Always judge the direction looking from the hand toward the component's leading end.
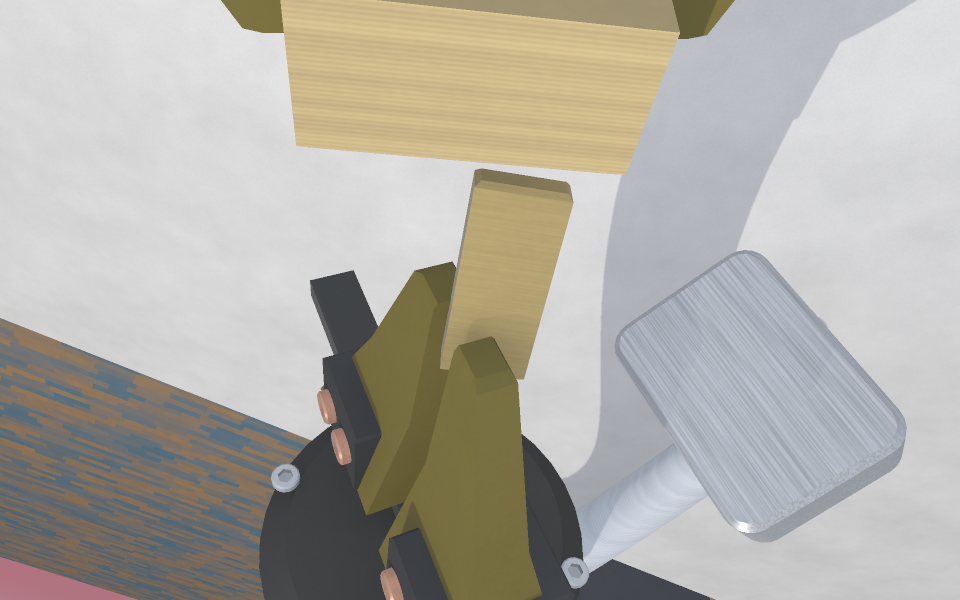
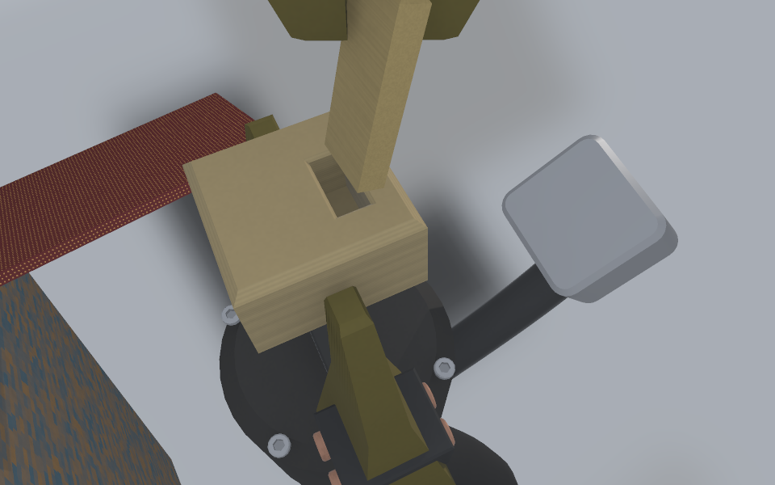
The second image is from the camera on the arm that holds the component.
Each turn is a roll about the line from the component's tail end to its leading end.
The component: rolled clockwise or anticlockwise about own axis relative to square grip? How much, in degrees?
27.0 degrees anticlockwise
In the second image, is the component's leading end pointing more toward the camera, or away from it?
away
